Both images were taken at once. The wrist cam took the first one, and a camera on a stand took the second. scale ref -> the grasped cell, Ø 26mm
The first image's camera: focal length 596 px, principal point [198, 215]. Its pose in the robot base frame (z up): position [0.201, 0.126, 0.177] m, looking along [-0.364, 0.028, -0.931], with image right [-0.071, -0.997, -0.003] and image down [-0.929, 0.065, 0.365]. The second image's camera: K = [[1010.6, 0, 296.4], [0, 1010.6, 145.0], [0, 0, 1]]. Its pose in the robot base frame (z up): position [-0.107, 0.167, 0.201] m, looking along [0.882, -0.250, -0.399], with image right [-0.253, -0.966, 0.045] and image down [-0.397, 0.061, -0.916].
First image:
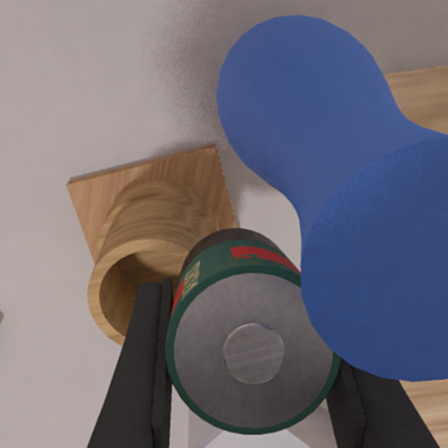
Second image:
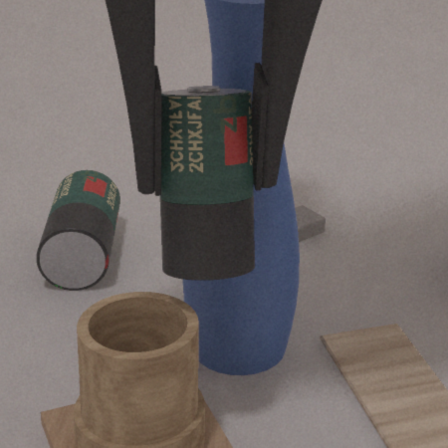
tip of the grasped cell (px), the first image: [235, 283]
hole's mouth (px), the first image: [152, 298]
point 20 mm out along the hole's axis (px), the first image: [145, 343]
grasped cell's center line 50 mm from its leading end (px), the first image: [253, 351]
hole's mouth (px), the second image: [138, 323]
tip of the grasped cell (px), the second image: [209, 269]
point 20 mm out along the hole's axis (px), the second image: [136, 259]
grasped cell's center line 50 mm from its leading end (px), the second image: [203, 91]
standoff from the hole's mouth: 10 mm
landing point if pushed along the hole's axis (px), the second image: [208, 299]
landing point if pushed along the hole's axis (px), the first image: [233, 264]

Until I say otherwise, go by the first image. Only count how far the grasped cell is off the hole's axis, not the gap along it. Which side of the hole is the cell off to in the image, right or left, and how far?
Right, 20 mm

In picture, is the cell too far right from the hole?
Yes

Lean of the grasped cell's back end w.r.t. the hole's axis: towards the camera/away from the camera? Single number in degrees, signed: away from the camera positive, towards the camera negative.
-16

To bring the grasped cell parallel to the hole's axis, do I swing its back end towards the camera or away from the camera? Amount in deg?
away, 16°

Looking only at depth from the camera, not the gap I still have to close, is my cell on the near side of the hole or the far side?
It's on the near side.

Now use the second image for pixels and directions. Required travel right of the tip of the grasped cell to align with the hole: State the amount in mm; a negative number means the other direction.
-20
